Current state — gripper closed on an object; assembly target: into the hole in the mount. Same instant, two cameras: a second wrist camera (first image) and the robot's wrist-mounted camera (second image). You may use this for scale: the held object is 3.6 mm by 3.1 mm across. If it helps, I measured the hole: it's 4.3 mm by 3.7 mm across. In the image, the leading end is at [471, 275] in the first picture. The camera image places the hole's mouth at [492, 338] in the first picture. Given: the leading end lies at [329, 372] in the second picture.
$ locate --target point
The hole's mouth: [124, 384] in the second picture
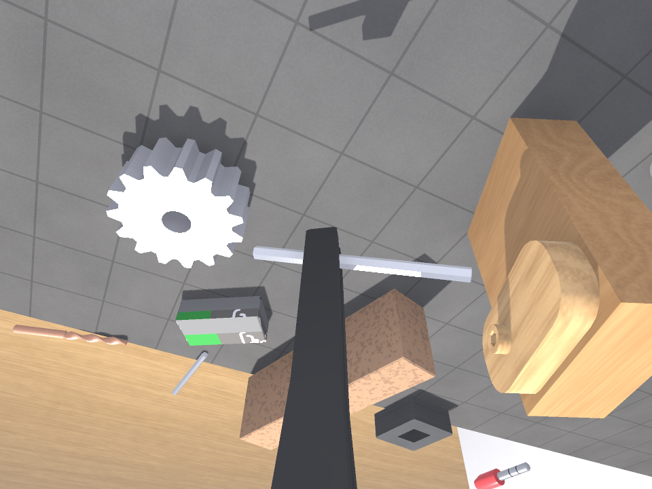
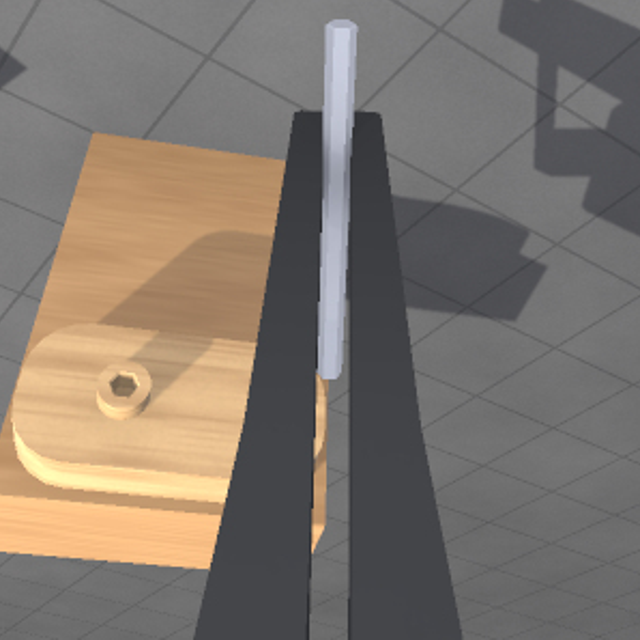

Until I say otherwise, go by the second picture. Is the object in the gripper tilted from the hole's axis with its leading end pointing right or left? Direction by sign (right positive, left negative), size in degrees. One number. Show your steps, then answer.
Leading end at [329, 372]
50 mm back along its center line: [340, 55]
If it were straight, that would be at [420, 124]
The difference has a component of 82.8 px left
At about 9.0 px/mm, that's 82.8 / 9.0 = 9.2 mm
Its tail end leans asin(9.2 / 50) = 11° that way, so its leading end points right
Answer: 11
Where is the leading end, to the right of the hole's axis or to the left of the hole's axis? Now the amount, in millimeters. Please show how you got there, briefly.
Leading end at [329, 372], hole at [124, 384]
Gap along the axis ≈ 15.0 mm
Pushed straight in, it lands at [310, 423]
Its miss has a component of 190.4 px right
Scale that way ≈ 6.47 px/mm
Offset = 190.4 / 6.47 = 29.4 mm
Answer: right, 29.4 mm
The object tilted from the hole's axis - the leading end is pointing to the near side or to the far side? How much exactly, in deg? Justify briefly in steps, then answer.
If it were straight, the object would be seen about 32° from end-on
It's seen about 45° from end-on
Its tail end leans 45 - 32 = 13° to the far side, so its leading end points to the near side
Answer: near side, 13 deg
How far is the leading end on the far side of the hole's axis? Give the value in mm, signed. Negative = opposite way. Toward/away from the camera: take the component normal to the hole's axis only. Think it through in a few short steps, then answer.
The second picture: leading end at [329, 372], hole at [124, 384]
The first picture: leading end at [471, 275], hole at [492, 338]
Let g be the gap along the axis, d the offset away from the second picture's camera, and s the offset to the right in the second picture
s ≈ 29.4 mm
In the second picture it looks 1.5 mm out along the axis: 0.49 g + 0.85 d - 0.18 s = 1.5
In the first picture it looks 4.0 mm out along the axis: 0.92 g + 0.19 d - 0.33 s = 4.0
Solving: g = 15.0 mm, d = -0.7 mm
Answer: -0.7
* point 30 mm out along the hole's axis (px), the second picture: [131, 266]
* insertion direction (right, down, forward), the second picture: [-0.20, 0.71, 0.68]
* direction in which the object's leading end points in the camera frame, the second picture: [-0.03, 0.87, 0.50]
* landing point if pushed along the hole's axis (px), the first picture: [536, 277]
